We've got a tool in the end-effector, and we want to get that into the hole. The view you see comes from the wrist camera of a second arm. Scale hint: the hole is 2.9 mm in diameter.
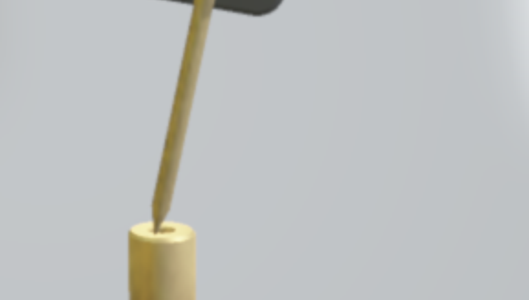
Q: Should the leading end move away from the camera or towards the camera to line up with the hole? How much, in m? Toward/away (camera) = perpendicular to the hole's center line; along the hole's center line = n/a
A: away, 0.0084 m

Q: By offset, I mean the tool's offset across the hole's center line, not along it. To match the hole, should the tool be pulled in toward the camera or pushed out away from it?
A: Pushed out

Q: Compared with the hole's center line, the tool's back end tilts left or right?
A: right

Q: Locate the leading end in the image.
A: (154, 234)

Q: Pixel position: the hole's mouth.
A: (161, 229)

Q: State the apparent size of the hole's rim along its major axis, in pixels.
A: 25 px

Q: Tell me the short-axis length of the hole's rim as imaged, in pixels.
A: 7 px

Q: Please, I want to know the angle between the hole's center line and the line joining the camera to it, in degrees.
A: 75°

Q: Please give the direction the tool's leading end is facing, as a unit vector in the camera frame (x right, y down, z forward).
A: [-0.19, 0.97, 0.14]

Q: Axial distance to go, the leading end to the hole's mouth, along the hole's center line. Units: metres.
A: 0.0018 m

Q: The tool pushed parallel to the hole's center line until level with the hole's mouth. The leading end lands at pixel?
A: (155, 250)

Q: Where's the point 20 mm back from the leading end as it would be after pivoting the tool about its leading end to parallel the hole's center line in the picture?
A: (153, 52)

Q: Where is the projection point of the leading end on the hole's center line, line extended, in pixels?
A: (161, 214)
